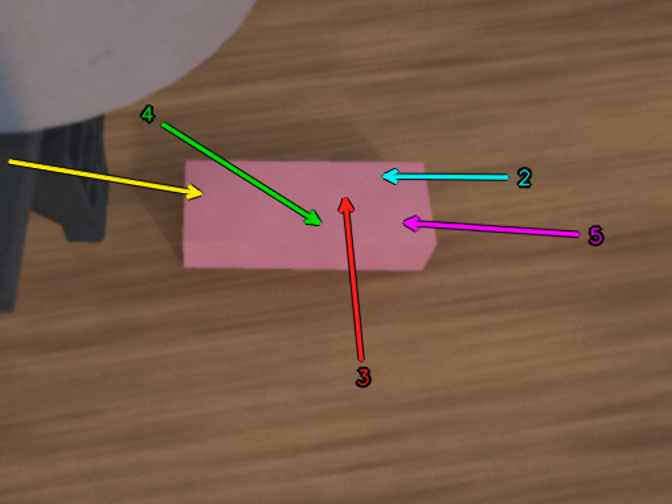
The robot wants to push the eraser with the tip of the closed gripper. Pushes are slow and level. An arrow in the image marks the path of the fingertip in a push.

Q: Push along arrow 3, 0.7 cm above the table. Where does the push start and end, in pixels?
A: From (361, 359) to (345, 199)

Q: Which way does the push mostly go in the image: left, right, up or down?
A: up

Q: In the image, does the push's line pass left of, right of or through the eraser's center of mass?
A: Right of it

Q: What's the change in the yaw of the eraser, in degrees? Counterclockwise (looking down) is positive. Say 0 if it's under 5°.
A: 42
